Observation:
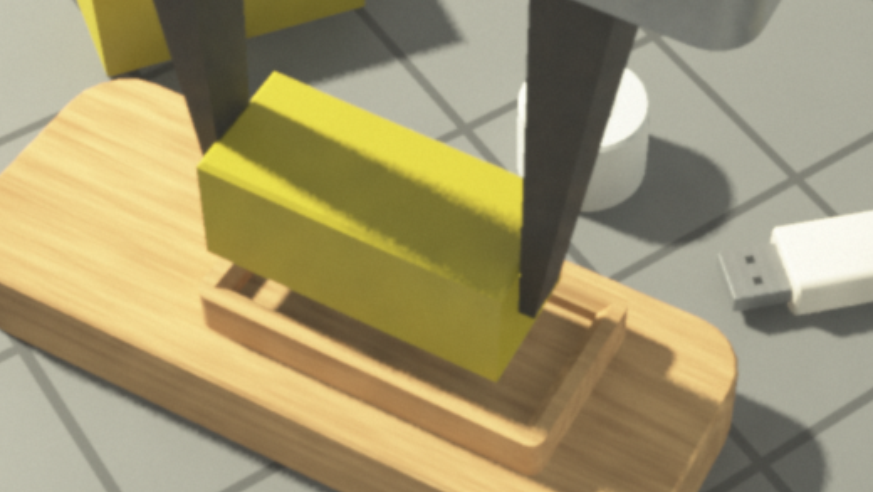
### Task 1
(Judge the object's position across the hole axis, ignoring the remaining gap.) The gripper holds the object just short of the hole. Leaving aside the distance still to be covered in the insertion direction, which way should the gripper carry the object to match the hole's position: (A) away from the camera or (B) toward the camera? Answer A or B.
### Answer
B
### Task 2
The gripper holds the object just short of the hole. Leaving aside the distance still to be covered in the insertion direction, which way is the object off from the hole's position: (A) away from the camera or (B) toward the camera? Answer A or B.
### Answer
A
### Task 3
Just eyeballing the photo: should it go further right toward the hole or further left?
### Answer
It should go further right.
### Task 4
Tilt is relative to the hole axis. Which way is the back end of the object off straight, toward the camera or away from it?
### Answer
Toward the camera, by 2°.
